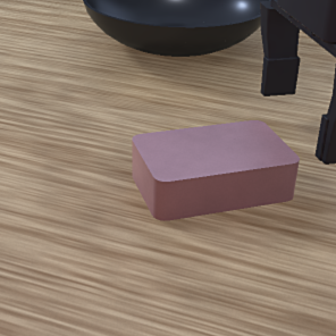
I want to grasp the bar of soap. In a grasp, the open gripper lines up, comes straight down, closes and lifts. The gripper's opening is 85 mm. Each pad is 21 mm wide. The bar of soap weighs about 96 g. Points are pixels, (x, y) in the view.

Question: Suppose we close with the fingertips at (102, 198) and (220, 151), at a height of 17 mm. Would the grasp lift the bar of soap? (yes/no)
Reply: no
